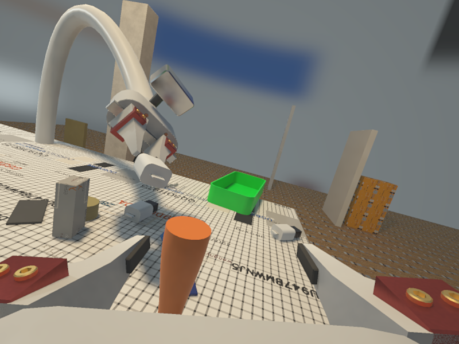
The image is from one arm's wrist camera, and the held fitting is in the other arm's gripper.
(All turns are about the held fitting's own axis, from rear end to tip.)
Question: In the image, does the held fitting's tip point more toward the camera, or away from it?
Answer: Toward
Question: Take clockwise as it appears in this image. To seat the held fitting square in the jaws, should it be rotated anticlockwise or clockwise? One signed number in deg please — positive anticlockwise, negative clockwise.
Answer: -18
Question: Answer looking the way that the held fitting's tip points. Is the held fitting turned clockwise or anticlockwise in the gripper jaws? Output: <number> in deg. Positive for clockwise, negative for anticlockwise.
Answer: +18
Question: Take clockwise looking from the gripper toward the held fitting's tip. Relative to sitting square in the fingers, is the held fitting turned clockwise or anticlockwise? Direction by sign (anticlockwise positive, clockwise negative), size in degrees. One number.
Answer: -18
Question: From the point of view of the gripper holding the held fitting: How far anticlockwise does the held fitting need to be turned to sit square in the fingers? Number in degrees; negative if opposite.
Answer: +18
